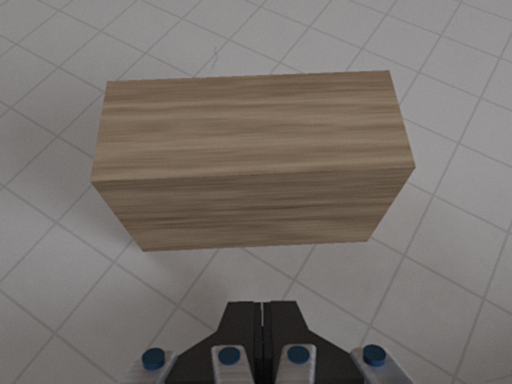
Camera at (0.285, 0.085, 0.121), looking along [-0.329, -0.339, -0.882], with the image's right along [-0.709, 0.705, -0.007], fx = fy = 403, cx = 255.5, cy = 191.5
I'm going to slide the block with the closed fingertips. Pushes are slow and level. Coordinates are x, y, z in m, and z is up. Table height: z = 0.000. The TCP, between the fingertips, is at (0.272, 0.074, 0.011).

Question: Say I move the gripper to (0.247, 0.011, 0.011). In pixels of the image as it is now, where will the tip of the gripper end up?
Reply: (181, 139)

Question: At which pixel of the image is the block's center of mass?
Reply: (252, 170)

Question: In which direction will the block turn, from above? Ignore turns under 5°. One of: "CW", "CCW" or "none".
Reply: CW
